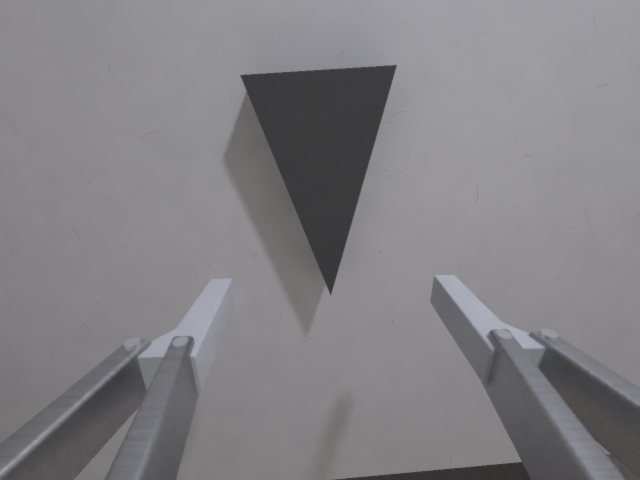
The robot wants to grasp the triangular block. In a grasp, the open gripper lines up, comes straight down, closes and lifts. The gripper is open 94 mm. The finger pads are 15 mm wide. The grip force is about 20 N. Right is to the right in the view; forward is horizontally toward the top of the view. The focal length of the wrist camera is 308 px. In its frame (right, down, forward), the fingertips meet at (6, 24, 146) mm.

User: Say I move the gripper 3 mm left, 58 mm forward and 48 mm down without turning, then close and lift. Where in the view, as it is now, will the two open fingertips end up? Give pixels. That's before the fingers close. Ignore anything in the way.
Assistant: (237, 153) and (409, 152)

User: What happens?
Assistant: It's held firmly, and lifts cleanly.

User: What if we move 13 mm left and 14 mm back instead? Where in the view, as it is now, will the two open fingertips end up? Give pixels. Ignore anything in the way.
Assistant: (210, 318) and (402, 314)

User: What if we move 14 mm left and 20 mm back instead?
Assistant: (210, 328) and (399, 324)

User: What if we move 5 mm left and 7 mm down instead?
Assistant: (226, 285) and (416, 282)

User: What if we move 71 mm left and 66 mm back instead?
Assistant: (114, 399) and (287, 394)

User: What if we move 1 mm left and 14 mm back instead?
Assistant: (234, 317) and (425, 313)

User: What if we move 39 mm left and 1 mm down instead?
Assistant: (149, 293) and (349, 289)

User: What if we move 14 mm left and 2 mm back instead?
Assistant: (205, 297) and (403, 294)
